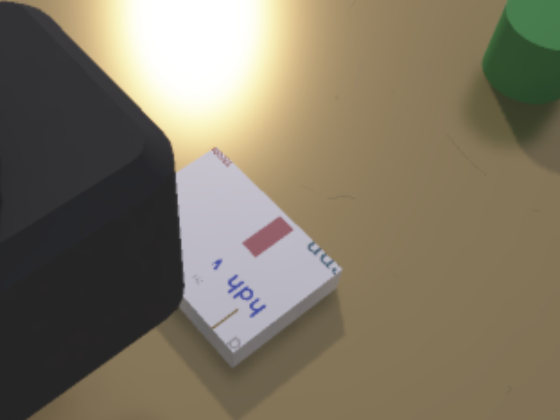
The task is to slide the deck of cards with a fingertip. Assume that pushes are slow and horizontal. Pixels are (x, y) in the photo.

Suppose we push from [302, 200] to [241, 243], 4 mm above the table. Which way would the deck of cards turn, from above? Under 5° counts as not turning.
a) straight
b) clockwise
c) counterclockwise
a
